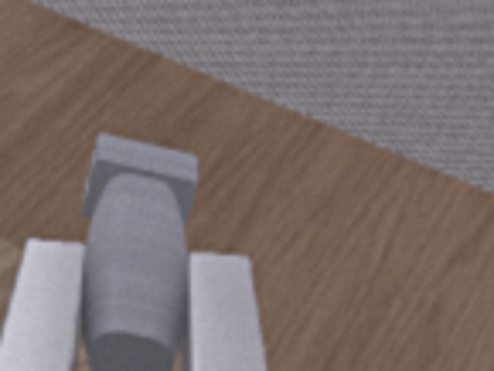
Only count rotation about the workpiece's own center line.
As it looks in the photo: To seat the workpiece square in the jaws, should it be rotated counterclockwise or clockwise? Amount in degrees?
counterclockwise, 9°
